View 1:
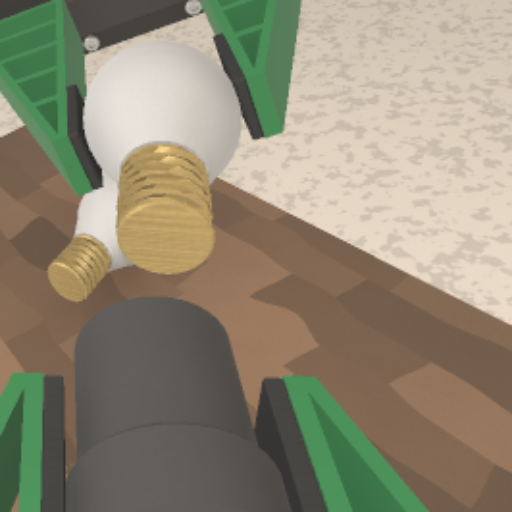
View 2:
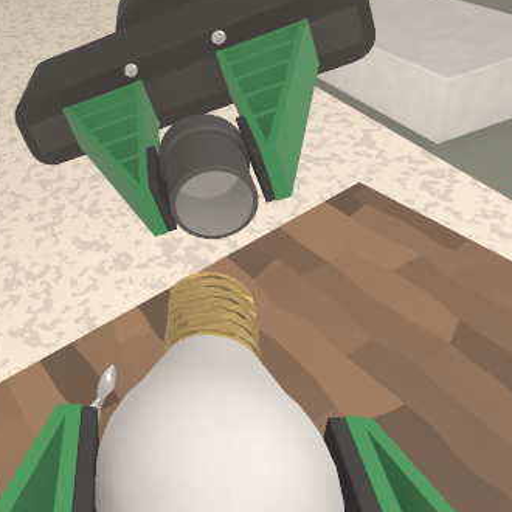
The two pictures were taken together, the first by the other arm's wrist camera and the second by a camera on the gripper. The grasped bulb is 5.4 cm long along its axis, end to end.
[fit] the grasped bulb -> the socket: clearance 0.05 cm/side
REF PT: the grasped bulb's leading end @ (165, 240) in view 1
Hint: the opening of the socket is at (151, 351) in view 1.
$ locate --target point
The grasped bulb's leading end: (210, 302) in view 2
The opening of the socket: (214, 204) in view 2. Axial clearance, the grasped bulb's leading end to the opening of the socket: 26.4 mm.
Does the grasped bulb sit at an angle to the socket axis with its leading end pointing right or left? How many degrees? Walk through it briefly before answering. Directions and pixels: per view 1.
Leading end at (165, 240)
50 mm back along its center line: (159, 87)
If it were straight, that would be at (135, 92)
The difference has a component of 25.2 px right
At about 4.33 px/mm, that's 25.2 / 4.33 = 5.8 mm
Its rear end leans asin(5.8 / 50) = 7° that way, so its leading end points left
So: Left, 7°
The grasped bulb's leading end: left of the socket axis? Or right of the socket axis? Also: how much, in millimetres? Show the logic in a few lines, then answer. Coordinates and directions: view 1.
Leading end at (165, 240), socket at (151, 351)
Gap along the axis ≈ 26.4 mm
Pushed straight in, it lands at (192, 375)
Its miss has a component of 36.2 px right
Scale that way ≈ 7.51 px/mm
Offset = 36.2 / 7.51 = 4.8 mm
So: Right, 4.8 mm
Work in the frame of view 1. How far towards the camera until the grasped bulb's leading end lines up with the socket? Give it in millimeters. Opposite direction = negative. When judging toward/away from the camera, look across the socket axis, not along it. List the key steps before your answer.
View 1: leading end at (165, 240), socket at (151, 351)
View 2: leading end at (210, 302), socket at (214, 204)
Let g be the gap along the axis, d the offset away from view 1's camera, and s the offset to the right in view 1
s ≈ 4.8 mm
In view 1 it looks 16.8 mm out along the axis: 0.77 g - 0.64 d + 0.02 s = 16.8
In view 2 it looks 18.8 mm out along the axis: 0.55 g + 0.83 d - 0.06 s = 18.8
Solving: g = 26.3 mm, d = 5.6 mm
So: 5.6
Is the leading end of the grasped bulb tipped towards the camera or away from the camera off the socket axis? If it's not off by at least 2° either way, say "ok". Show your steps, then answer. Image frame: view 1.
Leading end at (165, 240)
50 mm back along its center line: (159, 87)
If it were straight, that would be at (135, 92)
The difference has a component of 1.8 px towards the camera
At about 3.71 px/mm, that's 1.8 / 3.71 = 0.5 mm
Its rear end leans asin(0.5 / 50) = 1° that way, so its leading end points away from the camera
So: ok
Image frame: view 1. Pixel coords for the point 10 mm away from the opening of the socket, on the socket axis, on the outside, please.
(142, 293)
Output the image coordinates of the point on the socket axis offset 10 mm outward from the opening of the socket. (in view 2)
(220, 228)
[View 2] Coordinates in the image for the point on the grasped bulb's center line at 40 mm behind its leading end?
(213, 507)
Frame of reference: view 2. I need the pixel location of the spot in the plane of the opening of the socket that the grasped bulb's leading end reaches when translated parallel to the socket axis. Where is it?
(196, 226)
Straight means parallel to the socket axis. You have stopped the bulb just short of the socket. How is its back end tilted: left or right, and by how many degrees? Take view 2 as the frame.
Left, 7°
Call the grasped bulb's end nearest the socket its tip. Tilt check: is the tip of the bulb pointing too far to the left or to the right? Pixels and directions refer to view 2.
right
